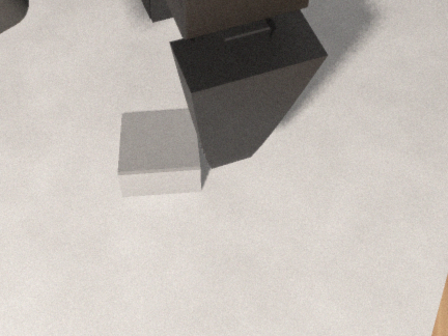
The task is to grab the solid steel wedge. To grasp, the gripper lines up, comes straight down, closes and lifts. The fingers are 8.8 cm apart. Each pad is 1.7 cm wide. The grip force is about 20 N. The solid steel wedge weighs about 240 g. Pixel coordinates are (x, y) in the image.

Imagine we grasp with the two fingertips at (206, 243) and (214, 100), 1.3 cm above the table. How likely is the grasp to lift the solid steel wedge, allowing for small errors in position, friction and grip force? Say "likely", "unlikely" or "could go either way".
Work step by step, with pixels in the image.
Way in: clear.
The fingers overlap it by 1.0 cm from their tips.
They meet a corner or a slope.
That's too steep for friction to hold.
Answer: unlikely
